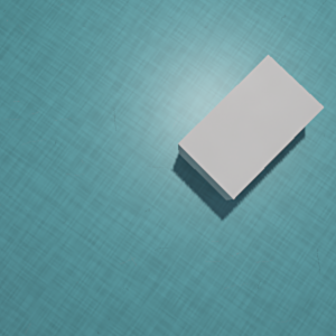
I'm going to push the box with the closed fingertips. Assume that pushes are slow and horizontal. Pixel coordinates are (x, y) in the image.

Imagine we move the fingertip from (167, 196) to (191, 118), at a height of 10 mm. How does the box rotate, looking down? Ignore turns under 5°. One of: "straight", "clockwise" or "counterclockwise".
clockwise
